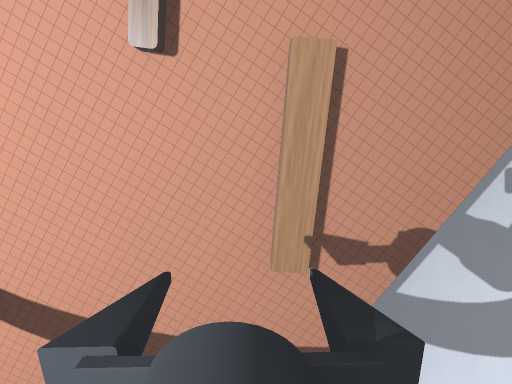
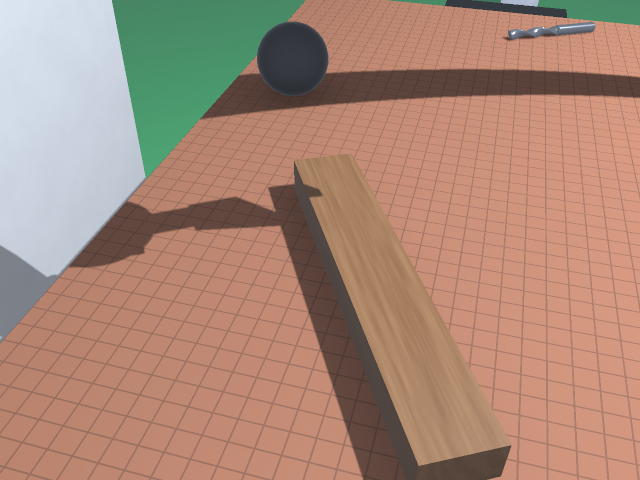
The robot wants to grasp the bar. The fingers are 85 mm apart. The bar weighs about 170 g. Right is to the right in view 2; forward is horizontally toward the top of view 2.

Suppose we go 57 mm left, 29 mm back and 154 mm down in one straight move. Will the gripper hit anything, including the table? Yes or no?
No
